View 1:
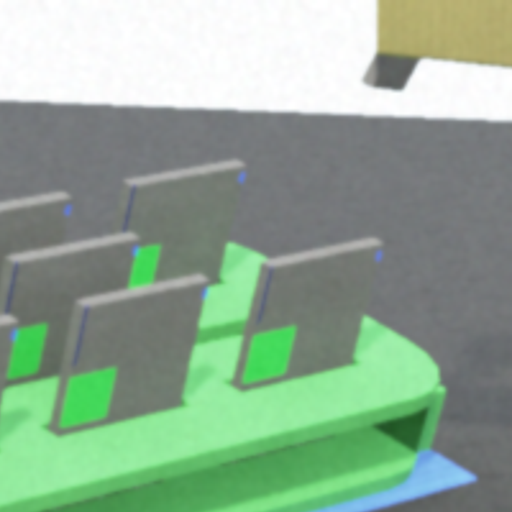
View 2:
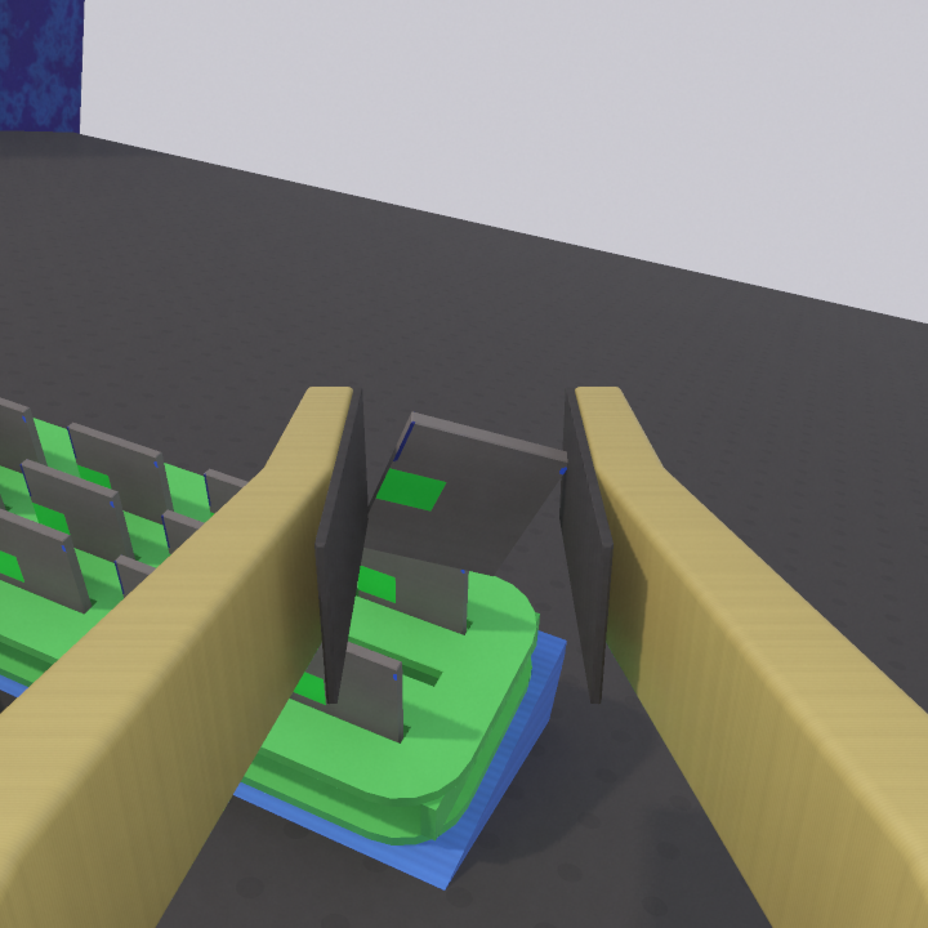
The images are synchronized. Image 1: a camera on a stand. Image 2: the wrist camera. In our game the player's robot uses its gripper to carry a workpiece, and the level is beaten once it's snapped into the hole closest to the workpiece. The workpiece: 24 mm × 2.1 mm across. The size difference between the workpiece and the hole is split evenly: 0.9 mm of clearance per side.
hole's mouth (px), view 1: (224, 329)
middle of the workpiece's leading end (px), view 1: (381, 88)
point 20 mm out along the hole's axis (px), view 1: (254, 206)
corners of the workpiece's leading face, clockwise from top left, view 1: (358, 82), (390, 86), (403, 93), (371, 89)
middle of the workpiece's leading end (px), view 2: (424, 556)
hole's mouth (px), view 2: (379, 656)
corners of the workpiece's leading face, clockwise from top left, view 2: (354, 535), (493, 566), (492, 577), (353, 545)
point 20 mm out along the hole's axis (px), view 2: (377, 586)
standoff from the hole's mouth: 0.0397 m
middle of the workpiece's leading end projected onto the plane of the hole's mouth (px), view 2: (423, 705)
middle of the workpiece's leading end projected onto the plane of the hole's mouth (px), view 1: (318, 335)

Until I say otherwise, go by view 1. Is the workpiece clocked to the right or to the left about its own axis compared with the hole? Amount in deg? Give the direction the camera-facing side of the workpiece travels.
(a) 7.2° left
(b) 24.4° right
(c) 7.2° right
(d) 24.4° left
b

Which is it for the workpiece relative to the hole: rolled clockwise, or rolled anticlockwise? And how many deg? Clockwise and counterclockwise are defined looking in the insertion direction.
anticlockwise, 24.4°

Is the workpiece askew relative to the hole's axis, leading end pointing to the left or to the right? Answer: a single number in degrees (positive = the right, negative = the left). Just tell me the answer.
-14.9

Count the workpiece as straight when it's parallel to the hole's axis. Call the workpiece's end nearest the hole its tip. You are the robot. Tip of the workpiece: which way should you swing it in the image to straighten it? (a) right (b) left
a

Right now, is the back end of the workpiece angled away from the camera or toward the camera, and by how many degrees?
Away from the camera, 14.9 degrees

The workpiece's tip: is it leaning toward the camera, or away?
toward

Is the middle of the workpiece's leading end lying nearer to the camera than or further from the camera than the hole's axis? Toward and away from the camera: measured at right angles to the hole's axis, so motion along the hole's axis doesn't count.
further

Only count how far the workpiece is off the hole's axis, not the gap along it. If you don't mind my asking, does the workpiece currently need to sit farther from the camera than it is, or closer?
closer
